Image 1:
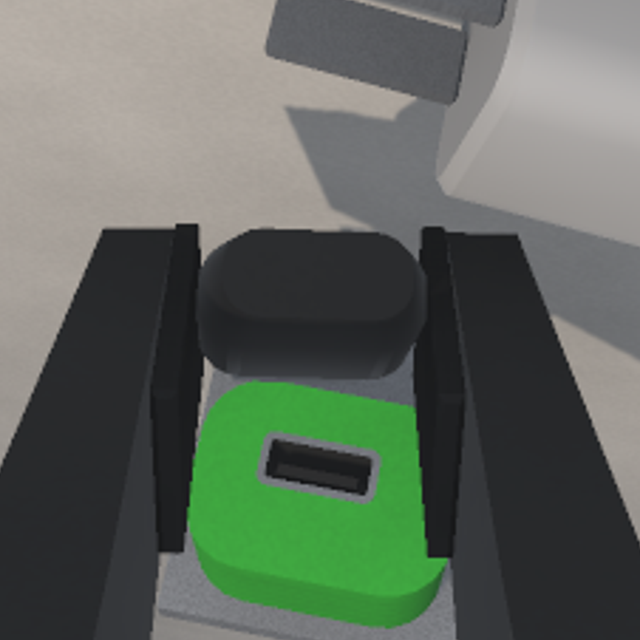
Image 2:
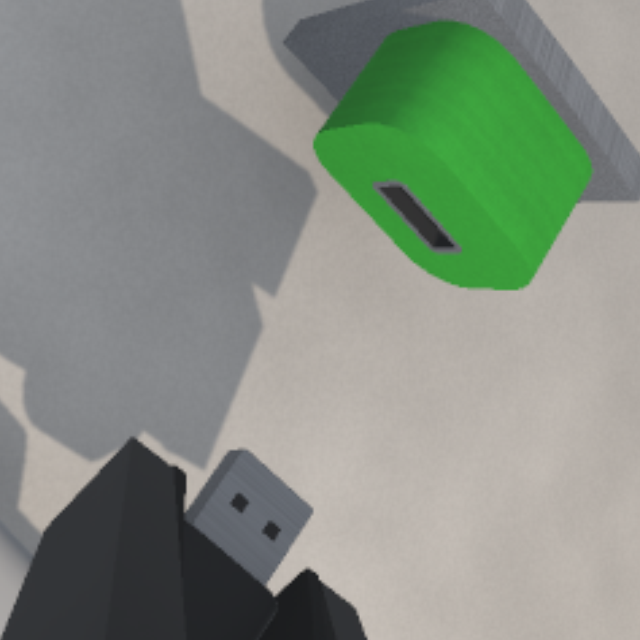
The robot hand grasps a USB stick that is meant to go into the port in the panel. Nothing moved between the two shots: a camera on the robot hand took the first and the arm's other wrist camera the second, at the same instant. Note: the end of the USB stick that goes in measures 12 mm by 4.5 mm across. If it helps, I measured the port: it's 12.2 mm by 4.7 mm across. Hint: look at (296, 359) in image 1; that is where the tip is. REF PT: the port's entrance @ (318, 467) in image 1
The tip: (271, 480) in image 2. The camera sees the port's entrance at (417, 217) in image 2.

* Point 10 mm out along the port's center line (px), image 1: (318, 441)
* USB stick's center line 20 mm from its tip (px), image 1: (310, 307)
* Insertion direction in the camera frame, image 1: [0.01, 0.41, 0.91]
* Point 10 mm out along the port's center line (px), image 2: (379, 276)
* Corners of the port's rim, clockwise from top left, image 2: (377, 187), (400, 185), (457, 248), (433, 248)
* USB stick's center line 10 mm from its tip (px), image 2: (227, 546)
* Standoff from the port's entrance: 3.98 cm
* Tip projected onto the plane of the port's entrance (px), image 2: (434, 226)
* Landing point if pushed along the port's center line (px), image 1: (301, 478)
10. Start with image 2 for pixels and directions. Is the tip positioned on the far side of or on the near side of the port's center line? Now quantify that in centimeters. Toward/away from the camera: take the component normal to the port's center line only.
0.05 cm to the near side
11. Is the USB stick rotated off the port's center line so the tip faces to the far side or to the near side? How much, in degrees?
9° to the far side
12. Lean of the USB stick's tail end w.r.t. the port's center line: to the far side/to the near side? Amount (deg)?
9° to the near side
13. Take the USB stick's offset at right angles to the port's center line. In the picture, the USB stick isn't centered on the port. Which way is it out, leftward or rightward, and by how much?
Rightward, 2.4 mm
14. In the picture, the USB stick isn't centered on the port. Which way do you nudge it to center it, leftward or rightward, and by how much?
Leftward, 2.4 mm
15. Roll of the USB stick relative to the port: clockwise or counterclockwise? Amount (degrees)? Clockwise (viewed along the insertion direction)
11° counterclockwise
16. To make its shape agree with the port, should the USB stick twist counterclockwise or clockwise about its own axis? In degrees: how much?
11° clockwise
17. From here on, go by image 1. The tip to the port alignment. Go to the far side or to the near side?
Far side
